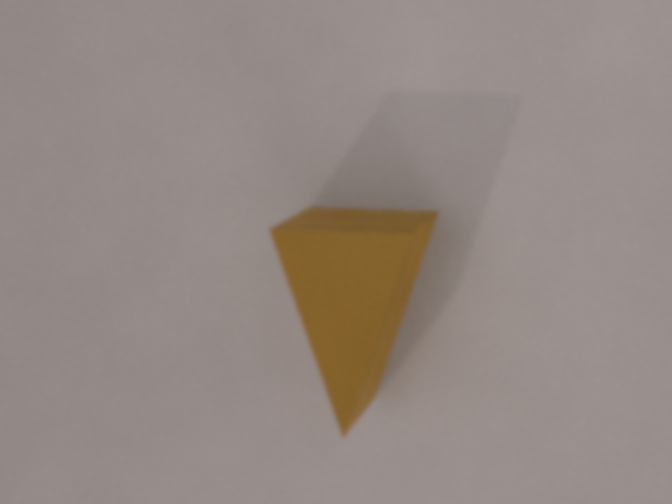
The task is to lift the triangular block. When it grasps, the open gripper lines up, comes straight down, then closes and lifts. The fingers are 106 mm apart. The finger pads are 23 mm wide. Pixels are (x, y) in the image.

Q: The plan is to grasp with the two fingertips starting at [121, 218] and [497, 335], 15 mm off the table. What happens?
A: It's held firmly, and lifts cleanly.
